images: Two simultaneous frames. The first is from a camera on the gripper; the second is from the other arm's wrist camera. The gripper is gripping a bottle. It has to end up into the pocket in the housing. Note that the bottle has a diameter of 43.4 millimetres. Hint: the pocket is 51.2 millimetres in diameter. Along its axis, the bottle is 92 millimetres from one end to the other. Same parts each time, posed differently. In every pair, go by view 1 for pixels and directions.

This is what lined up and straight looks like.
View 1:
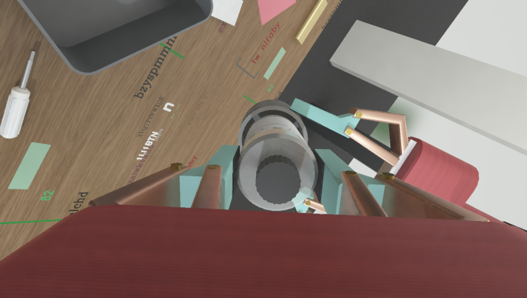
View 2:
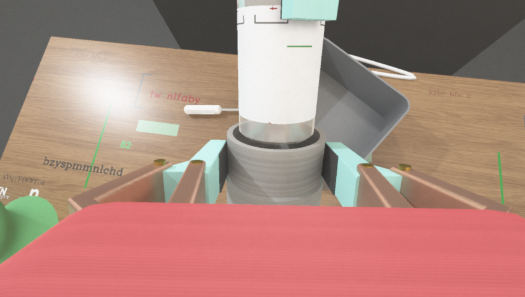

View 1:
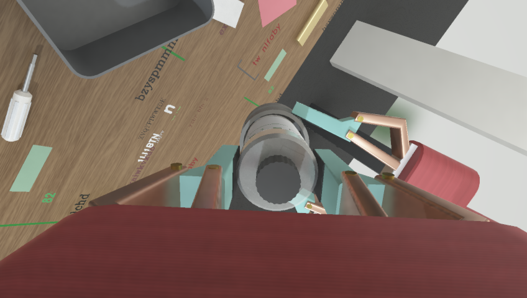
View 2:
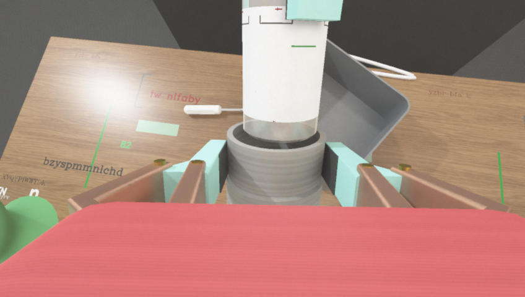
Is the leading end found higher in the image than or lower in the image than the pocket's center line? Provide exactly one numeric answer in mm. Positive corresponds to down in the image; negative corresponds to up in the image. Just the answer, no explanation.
-3
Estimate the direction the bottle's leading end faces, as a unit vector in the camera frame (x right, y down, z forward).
[0.01, -0.23, 0.97]

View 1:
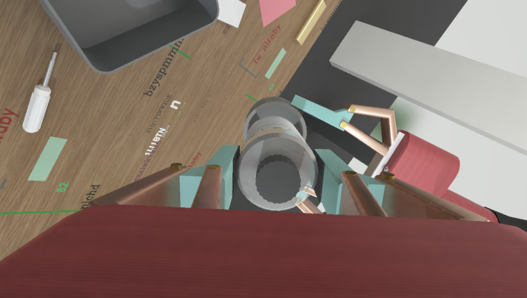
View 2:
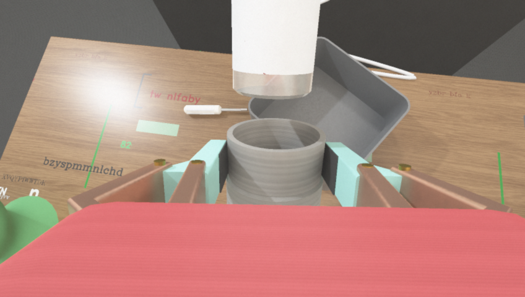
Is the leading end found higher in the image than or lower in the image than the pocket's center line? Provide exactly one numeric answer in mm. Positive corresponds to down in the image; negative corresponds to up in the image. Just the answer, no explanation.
+2
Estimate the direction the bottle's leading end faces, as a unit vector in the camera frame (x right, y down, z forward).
[0.01, -0.22, 0.97]

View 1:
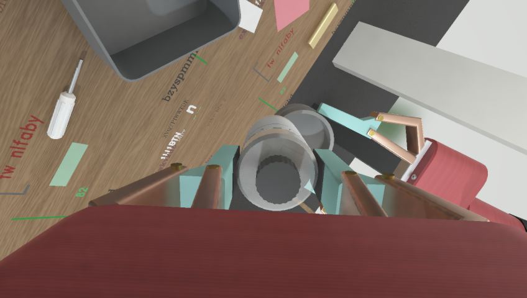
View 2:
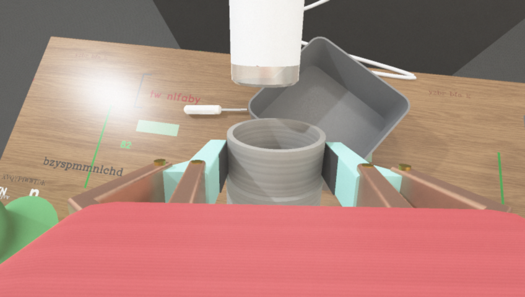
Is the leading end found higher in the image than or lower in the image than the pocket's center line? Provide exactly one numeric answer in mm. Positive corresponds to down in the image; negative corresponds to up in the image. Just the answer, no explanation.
-6
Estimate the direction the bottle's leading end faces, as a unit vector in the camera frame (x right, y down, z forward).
[0.01, -0.23, 0.97]

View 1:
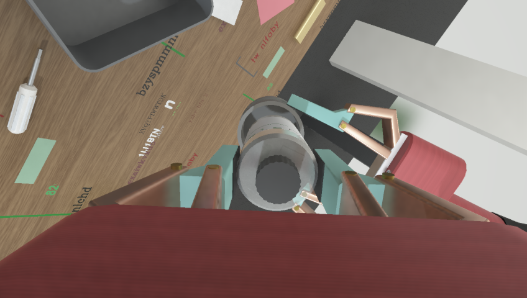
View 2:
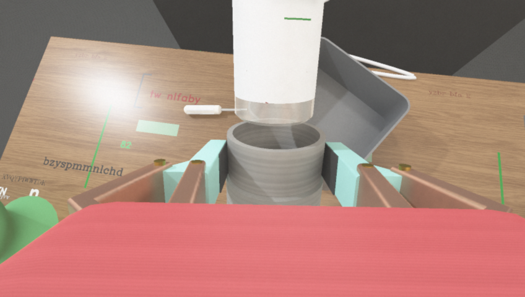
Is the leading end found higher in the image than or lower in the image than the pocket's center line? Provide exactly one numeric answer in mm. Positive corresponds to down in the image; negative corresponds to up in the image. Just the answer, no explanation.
+3
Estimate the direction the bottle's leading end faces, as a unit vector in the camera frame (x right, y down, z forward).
[0.02, -0.23, 0.97]

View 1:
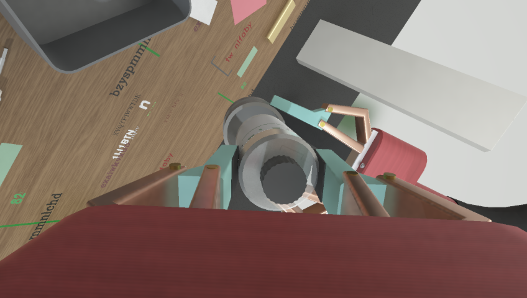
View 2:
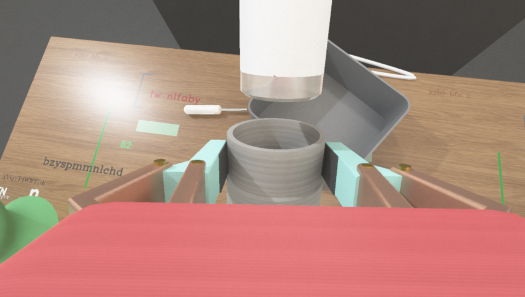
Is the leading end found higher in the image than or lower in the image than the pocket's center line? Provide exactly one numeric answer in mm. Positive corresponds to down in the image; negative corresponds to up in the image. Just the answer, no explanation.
0
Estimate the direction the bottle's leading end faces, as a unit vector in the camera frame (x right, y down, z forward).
[-0.12, -0.24, 0.96]
